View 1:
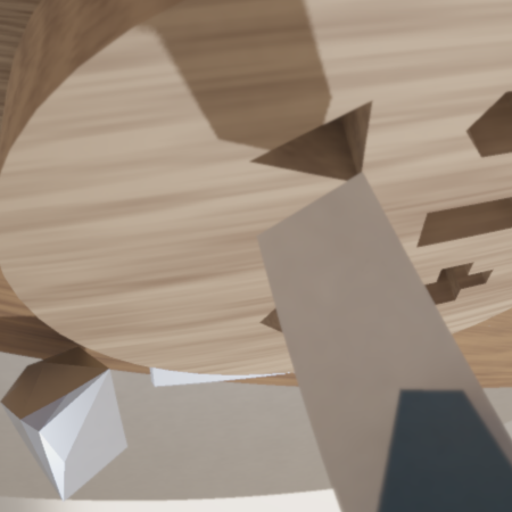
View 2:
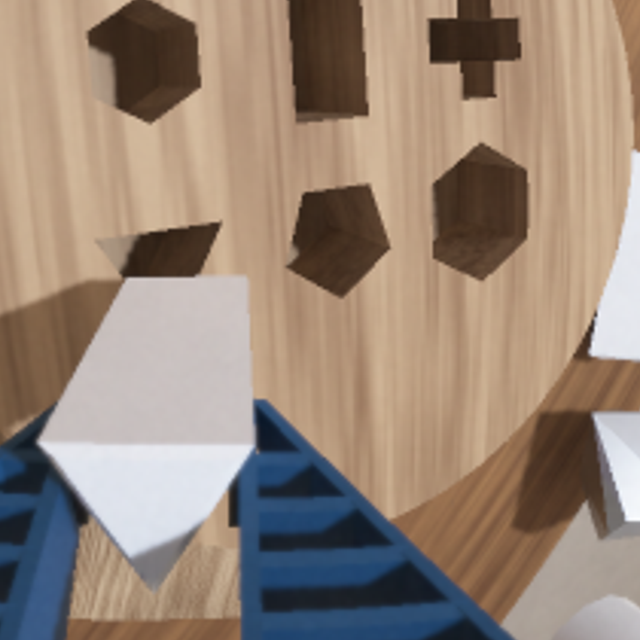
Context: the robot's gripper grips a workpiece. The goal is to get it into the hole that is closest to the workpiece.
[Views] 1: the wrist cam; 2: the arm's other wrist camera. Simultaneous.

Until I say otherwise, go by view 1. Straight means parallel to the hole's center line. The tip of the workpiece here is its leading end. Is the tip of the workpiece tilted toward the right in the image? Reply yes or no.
no

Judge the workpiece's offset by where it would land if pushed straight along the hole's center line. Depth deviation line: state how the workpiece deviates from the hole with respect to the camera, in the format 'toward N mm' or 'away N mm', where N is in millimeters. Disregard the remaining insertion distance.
toward 0.9 mm

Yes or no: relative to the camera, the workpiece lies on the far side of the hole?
No

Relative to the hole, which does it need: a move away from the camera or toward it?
away

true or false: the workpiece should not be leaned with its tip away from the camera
true

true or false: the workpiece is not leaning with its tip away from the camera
false

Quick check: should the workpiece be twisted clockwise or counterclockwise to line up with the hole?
counterclockwise

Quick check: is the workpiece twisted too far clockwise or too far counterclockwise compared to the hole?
clockwise

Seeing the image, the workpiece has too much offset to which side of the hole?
The left
